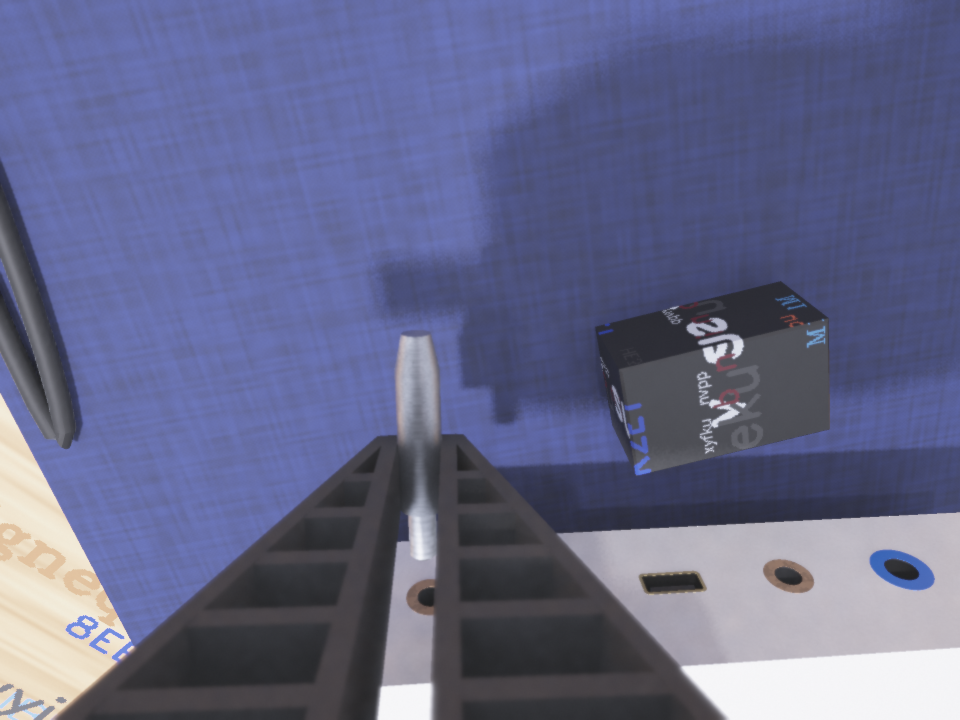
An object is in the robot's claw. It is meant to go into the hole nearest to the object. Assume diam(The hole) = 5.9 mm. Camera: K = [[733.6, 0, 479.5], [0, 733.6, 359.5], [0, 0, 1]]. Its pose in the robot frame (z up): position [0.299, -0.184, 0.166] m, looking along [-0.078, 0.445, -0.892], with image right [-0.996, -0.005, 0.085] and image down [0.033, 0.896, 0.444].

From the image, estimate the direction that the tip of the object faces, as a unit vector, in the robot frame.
[0.00, 0.98, 0.17]
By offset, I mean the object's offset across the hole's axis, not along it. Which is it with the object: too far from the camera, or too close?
Too close to the camera, 2 mm.
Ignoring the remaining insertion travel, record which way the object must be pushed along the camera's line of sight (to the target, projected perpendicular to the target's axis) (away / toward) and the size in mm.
Away, 2 mm
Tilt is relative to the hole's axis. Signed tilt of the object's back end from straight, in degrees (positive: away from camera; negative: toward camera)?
+10°
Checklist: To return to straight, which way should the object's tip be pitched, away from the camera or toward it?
The tip should be pitched 10° away from the camera.
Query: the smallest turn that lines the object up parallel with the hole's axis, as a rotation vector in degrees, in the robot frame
[-10, 0, 0]
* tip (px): (423, 555)
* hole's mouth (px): (431, 596)
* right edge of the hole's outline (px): (444, 595)
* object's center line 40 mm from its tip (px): (417, 366)
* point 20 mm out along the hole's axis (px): (428, 521)
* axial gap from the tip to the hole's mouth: 13 mm
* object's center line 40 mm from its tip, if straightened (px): (417, 380)
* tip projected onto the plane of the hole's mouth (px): (425, 604)
